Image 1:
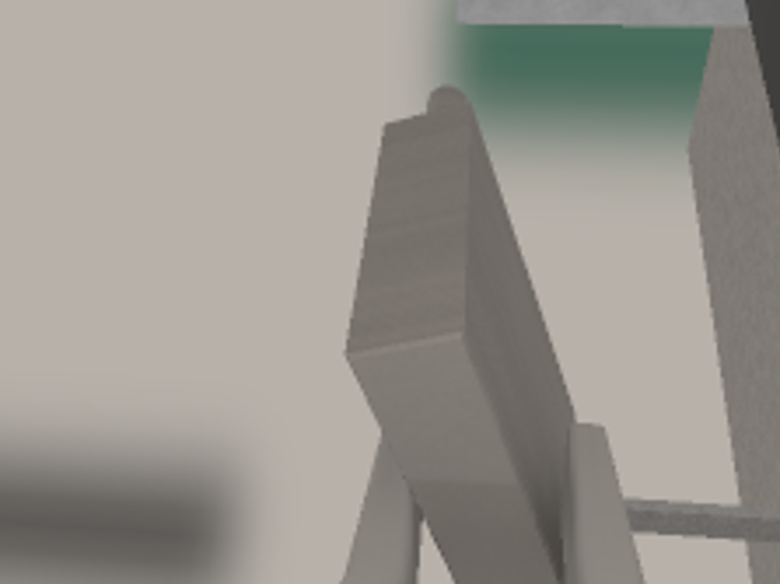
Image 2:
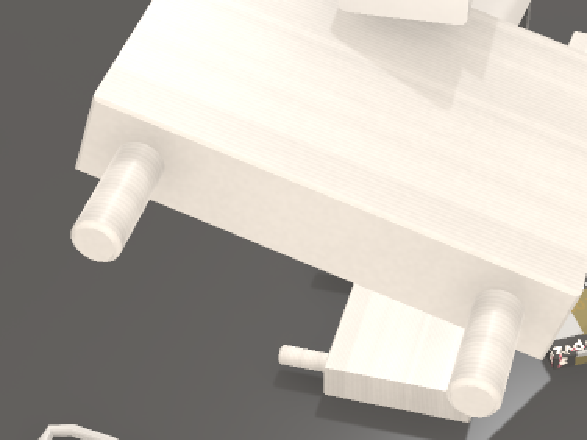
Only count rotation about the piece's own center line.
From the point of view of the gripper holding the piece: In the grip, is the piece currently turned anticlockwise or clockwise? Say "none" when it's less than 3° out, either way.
Anticlockwise
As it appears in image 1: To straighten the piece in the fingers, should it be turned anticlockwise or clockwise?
Clockwise
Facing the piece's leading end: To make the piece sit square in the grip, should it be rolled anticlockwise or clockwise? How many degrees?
17° anticlockwise
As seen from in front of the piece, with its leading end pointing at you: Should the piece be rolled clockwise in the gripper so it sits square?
No
